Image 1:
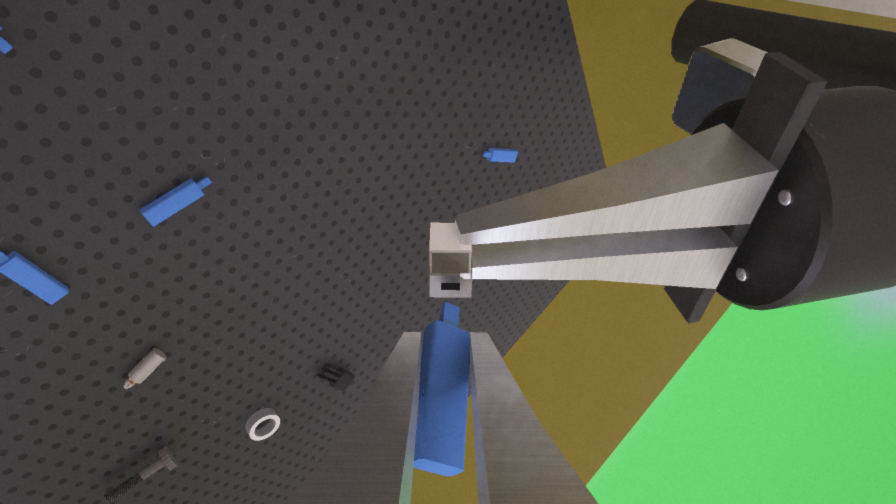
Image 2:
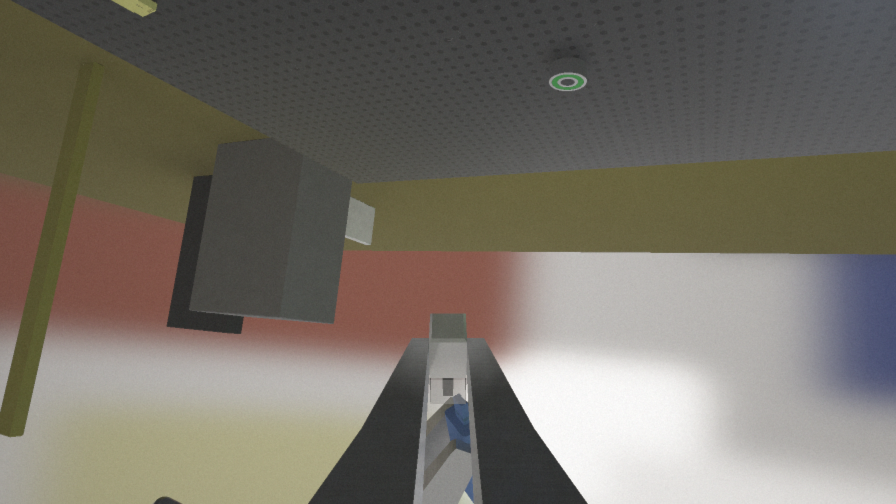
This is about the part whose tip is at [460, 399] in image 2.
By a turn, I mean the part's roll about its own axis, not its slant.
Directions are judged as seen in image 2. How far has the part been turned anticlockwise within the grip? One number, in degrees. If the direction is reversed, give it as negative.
31
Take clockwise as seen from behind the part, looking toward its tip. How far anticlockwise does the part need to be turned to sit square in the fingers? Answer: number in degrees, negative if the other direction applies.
31
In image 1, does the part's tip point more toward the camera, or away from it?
away
